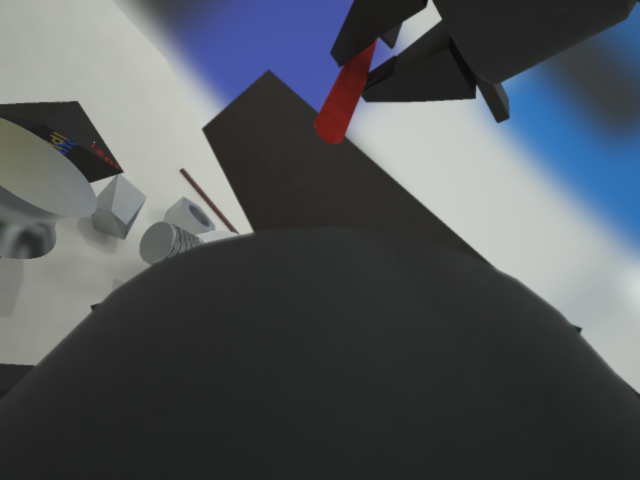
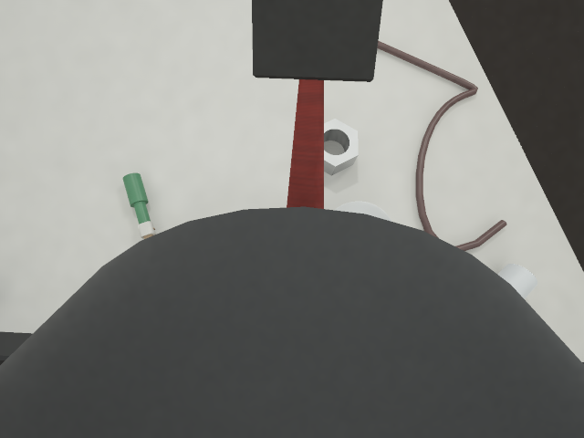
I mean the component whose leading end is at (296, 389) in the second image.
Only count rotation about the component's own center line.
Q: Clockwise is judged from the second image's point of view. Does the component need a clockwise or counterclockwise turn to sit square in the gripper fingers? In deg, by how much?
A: 13 deg counterclockwise
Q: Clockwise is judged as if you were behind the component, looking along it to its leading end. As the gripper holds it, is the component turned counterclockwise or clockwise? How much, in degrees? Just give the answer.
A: 13 deg clockwise
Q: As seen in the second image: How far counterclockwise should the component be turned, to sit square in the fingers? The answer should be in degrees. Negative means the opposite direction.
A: +13
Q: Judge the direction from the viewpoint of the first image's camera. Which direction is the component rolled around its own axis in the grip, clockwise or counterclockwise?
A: counterclockwise
